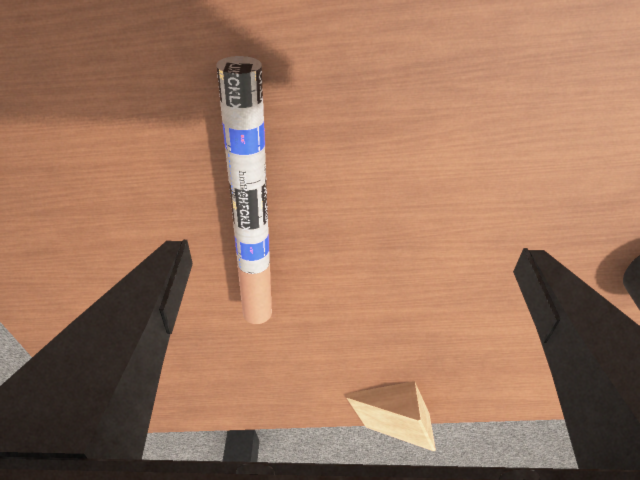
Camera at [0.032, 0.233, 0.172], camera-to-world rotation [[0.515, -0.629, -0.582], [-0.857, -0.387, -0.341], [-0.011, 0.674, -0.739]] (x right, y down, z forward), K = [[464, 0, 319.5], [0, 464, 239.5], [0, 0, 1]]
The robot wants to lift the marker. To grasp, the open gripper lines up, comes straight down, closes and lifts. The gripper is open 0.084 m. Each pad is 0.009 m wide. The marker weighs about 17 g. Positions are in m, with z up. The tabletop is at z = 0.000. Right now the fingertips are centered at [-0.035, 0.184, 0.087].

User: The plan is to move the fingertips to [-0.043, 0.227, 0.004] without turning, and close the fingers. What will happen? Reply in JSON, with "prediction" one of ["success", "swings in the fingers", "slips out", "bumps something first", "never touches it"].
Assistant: {"prediction": "success"}

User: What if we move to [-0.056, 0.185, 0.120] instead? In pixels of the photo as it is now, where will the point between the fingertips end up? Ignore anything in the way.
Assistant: [306, 407]

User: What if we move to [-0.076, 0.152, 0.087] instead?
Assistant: [366, 367]

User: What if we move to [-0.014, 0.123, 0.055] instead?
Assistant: [541, 217]

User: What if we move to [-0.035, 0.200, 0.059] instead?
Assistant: [302, 166]
